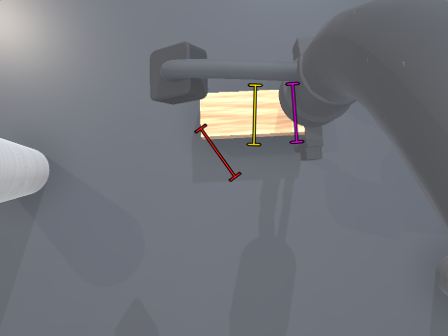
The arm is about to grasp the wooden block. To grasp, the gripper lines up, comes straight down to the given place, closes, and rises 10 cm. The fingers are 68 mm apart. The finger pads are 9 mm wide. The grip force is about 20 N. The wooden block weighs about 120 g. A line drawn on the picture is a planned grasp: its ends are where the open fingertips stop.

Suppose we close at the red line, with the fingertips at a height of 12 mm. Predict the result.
A finger hits the wooden block on the way in.
